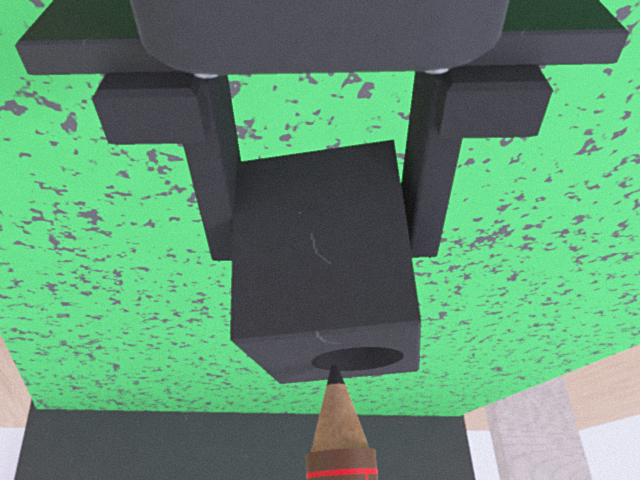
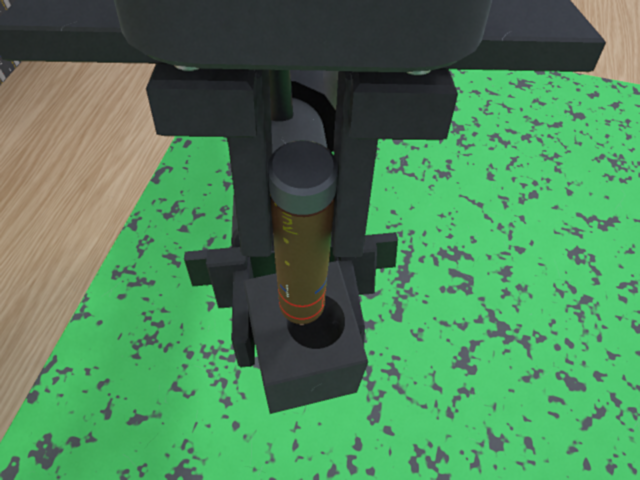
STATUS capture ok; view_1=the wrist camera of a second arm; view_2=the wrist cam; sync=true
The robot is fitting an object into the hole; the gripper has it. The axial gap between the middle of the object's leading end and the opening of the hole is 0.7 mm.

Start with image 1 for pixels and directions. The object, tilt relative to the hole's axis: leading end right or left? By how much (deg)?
0 degrees

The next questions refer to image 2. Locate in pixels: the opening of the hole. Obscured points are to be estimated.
(315, 320)

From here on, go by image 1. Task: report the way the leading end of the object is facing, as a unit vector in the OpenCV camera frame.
[-0.06, -0.89, 0.46]

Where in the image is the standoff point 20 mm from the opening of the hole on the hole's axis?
(365, 457)

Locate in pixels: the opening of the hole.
(357, 359)

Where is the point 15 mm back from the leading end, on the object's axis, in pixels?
(339, 437)

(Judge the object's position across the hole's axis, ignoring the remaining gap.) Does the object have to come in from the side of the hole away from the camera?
Yes

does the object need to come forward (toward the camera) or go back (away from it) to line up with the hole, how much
forward, 0.6 mm

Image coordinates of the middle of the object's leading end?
(334, 365)

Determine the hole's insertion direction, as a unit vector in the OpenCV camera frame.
[-0.06, -0.89, 0.46]

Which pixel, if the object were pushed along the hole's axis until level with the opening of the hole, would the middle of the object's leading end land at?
(334, 362)

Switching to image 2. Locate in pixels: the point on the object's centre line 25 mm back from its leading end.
(301, 293)

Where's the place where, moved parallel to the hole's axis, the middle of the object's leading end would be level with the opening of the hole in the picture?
(301, 324)

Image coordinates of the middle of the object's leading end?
(301, 323)

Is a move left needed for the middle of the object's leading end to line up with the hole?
no

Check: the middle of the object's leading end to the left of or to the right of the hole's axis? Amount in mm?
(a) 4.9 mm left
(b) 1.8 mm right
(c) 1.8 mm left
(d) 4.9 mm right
a

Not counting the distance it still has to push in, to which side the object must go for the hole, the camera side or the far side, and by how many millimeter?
To the far side, 1.5 mm.

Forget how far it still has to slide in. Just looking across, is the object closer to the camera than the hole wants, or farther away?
closer
